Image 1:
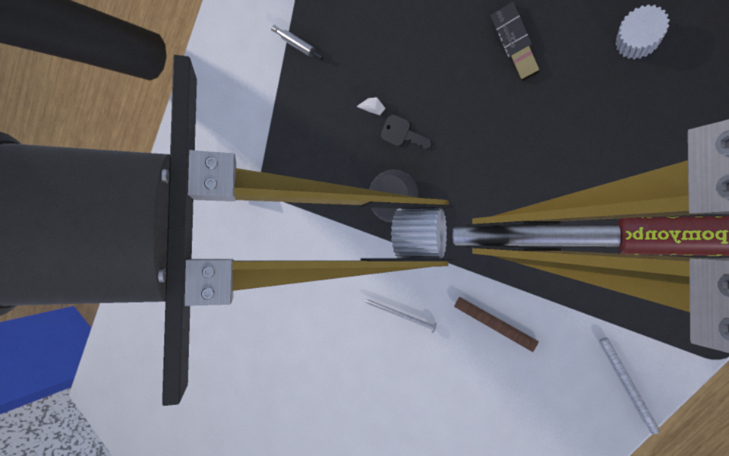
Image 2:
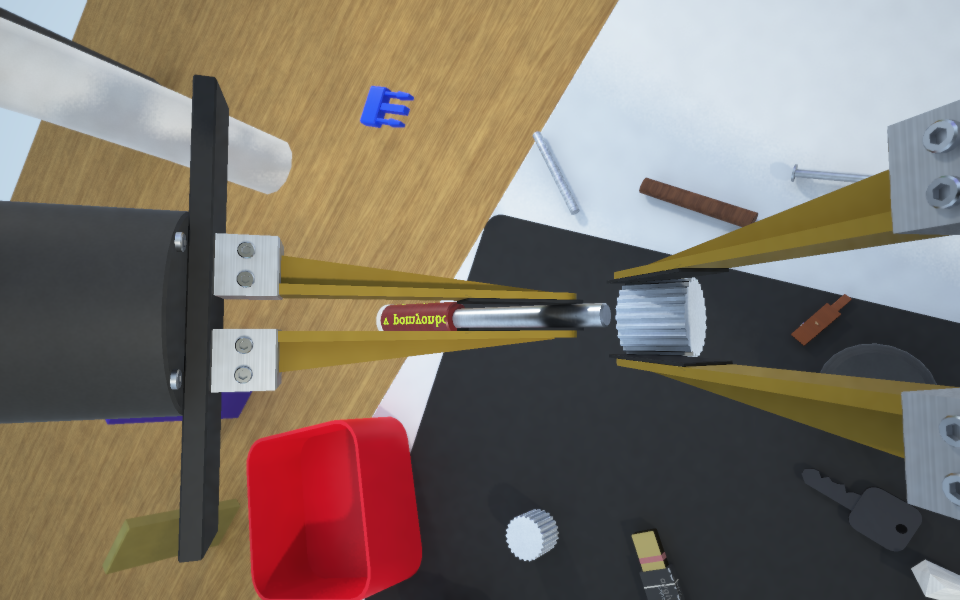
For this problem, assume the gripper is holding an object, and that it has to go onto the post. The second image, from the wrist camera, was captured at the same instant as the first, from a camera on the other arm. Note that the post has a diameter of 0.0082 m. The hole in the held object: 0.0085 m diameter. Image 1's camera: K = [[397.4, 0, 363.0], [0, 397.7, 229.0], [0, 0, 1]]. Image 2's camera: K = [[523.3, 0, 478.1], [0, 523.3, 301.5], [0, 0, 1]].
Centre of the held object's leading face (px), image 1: (441, 233)
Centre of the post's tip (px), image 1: (453, 236)
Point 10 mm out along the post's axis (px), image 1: (432, 236)
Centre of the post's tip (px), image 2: (606, 315)
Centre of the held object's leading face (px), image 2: (630, 318)
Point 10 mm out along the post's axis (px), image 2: (636, 314)
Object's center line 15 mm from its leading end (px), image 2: (676, 317)
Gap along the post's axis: 6.4 mm
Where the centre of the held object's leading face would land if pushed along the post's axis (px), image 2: (611, 318)
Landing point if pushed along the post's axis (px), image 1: (455, 233)

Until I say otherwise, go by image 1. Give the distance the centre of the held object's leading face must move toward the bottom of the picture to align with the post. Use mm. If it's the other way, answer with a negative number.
+1.2

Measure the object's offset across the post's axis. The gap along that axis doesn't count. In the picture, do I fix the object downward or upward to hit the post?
Fix it downward in the picture.

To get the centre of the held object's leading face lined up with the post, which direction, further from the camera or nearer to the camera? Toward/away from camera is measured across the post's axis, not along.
Nearer

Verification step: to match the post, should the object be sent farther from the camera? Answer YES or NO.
NO

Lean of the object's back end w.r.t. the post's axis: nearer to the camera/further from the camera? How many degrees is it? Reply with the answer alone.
0.0 degrees

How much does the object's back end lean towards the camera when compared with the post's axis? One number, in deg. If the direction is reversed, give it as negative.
0.0
